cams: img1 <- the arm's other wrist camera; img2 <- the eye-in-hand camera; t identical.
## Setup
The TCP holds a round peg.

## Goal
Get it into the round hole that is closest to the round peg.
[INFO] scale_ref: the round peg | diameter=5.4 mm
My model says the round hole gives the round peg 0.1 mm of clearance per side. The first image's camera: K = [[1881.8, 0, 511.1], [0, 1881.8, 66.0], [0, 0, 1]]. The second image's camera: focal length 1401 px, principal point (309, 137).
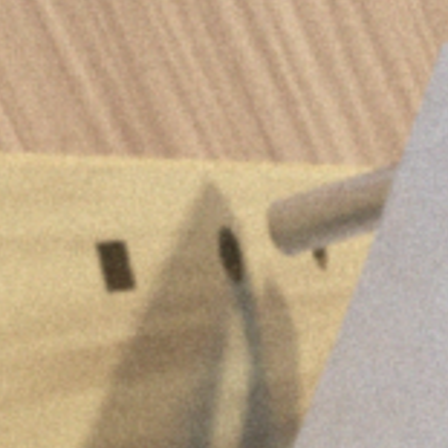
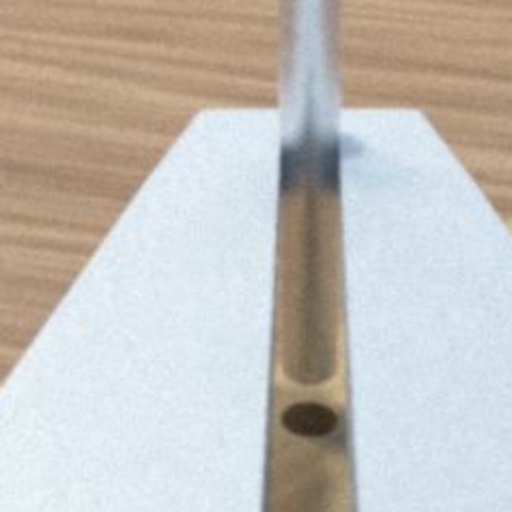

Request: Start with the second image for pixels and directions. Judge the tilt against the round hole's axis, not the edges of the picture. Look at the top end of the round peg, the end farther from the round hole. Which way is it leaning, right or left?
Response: Left
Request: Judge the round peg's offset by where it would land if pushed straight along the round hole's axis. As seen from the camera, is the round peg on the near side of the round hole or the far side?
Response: far
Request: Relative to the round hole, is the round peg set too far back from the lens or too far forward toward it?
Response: Too far back from the lens, 1.6 mm.
